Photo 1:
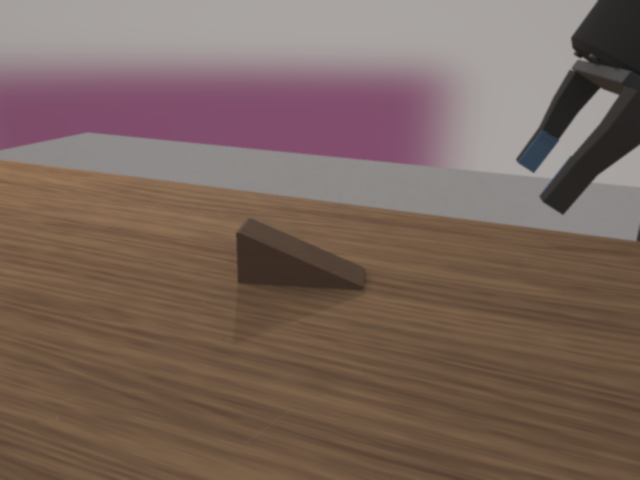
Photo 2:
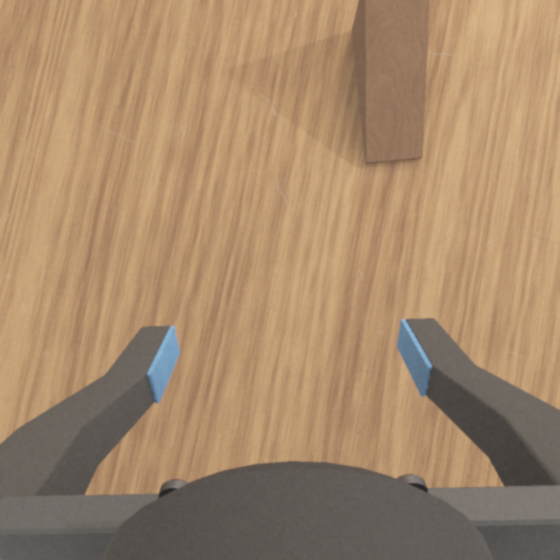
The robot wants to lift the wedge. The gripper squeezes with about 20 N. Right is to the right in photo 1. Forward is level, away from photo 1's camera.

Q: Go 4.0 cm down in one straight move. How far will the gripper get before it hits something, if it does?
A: All the way
